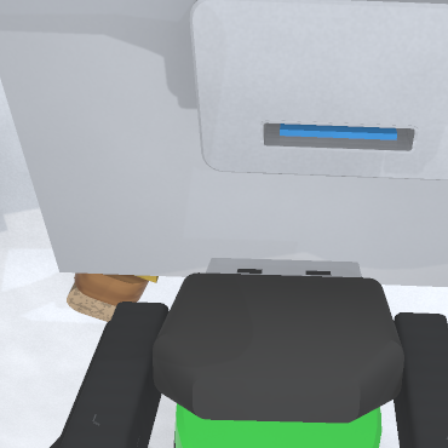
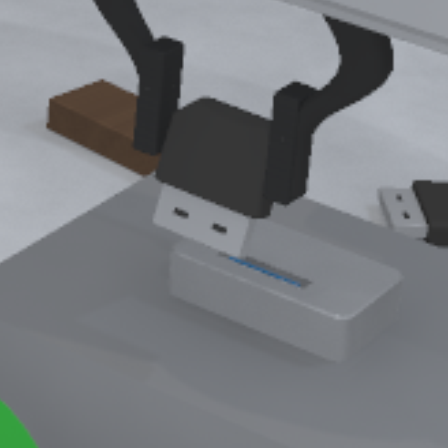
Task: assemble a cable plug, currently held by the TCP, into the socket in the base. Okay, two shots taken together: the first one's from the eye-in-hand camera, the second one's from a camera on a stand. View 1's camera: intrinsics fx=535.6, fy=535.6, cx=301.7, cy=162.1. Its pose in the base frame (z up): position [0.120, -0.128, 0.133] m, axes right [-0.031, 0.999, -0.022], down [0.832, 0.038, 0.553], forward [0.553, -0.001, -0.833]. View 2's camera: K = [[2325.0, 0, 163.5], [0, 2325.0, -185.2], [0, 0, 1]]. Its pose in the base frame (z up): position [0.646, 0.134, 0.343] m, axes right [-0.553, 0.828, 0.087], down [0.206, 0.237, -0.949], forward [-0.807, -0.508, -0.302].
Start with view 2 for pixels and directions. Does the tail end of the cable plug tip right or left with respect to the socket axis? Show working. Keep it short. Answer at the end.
Leading end at (198, 240)
30 mm back along its center line: (231, 127)
If it were straight, that would be at (209, 132)
The difference has a component of 21.5 px right
At about 4.0 px/mm, that's 21.5 / 4.0 = 5.4 mm
Its tail end leans asin(5.4 / 30) = 10° that way, so its leading end points left
Final answer: Right
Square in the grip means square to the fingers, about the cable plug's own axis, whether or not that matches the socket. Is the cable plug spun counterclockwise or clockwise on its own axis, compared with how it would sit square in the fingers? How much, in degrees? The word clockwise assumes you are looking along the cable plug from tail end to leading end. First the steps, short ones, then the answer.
Across its leading end, its midline runs from (155, 223) to (241, 258)
Square in the fingers, that would run from (155, 223) to (241, 258)
So it's rolled about 0°
Final answer: 0°
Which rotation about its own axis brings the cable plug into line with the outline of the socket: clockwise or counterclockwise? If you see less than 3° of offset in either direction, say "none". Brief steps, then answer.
Across its leading end, its midline runs from (155, 223) to (241, 258)
Matched to the socket, that would run from (155, 223) to (241, 258)
So it's rolled about 0°
Final answer: none
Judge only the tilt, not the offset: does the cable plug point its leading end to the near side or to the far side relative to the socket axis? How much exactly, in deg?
17° to the near side
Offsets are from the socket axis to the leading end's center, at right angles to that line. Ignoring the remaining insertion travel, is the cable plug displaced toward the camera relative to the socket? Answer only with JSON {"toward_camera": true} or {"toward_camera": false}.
{"toward_camera": true}
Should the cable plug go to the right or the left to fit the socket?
It should go to the right.
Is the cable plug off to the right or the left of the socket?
It's off to the left.
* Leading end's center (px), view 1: (284, 270)
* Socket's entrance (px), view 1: (338, 137)
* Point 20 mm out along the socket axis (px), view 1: (343, 207)
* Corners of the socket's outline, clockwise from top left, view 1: (263, 122), (415, 128), (411, 151), (263, 145)
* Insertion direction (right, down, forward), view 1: [0.02, -0.55, 0.83]
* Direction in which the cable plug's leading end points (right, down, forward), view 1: [0.00, -0.24, 0.97]
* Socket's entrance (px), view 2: (264, 268)
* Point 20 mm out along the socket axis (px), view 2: (272, 198)
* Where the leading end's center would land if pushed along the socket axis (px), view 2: (193, 285)
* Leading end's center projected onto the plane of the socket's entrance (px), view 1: (287, 223)
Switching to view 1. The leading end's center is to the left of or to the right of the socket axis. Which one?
Left
